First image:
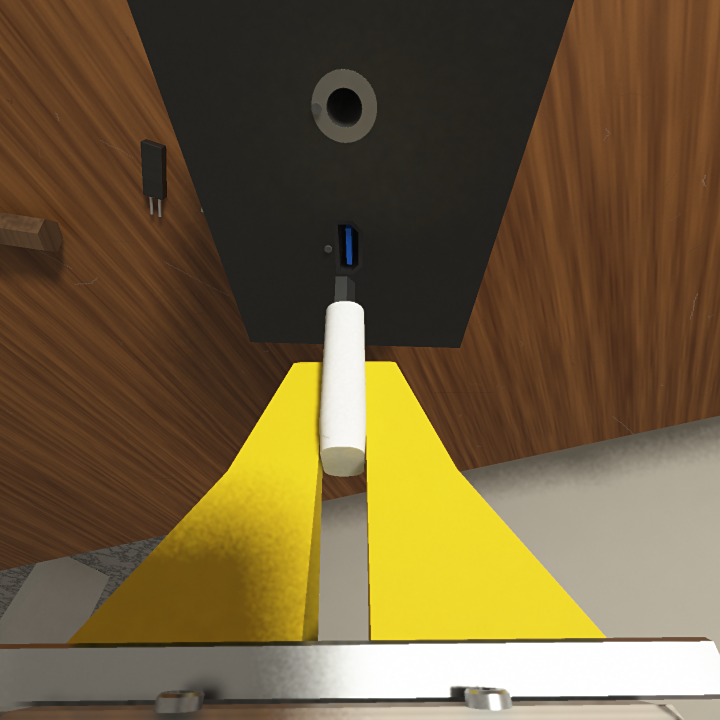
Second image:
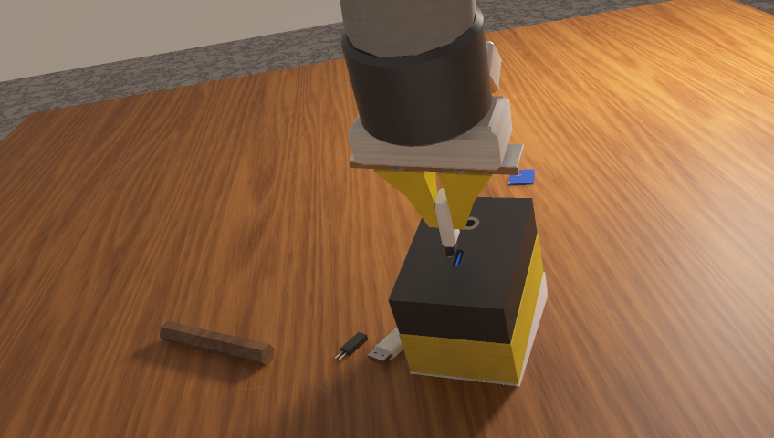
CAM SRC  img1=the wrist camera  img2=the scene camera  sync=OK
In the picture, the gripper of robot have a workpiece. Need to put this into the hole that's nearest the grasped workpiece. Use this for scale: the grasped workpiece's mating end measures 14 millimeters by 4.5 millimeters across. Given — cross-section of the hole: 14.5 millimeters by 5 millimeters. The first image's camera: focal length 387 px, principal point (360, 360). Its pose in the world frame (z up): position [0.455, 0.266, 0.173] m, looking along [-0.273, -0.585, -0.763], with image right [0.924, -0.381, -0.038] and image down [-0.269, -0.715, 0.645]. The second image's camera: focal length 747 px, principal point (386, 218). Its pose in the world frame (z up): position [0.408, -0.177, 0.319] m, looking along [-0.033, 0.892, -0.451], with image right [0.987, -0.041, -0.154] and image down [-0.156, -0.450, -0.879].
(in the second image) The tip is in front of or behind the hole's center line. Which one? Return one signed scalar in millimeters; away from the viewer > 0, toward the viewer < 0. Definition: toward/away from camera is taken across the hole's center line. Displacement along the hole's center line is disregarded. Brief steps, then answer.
The second image: tip at (452, 248), hole at (458, 257)
The first image: tip at (346, 296), hole at (348, 249)
Let g be the gap along the axis, d the offset away from the second image's camera, and s the offset to the right in the second image
s ≈ -2.0 mm
In the second image it looks 6.1 mm out along the axis: 0.73 g + 0.68 d = 6.1
In the first image it looks 11.5 mm out along the axis: 0.61 g - 0.7 d - 0.38 s = 11.5
Solving: g = 12.5 mm, d = -4.4 mm
=> -4.4

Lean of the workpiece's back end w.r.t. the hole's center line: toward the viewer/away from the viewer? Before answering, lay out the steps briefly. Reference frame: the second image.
Tip at (452, 248)
30 mm back along its center line: (446, 212)
If it were straight, that would be at (444, 212)
The difference has a component of 0.9 px toward the viewer
At about 1.07 px/mm, that's 0.9 / 1.07 = 0.8 mm
Its back end leans asin(0.8 / 30) = 2° that way, so its tip points away from the viewer
=> Toward
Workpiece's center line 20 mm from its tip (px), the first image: (345, 361)
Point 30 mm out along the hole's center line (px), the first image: (340, 338)
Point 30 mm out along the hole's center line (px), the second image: (449, 222)
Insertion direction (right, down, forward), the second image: [0.23, 0.75, 0.62]
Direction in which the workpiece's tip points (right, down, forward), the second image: [0.19, 0.74, 0.65]
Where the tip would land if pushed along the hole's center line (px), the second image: (456, 263)
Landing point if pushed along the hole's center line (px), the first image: (348, 264)
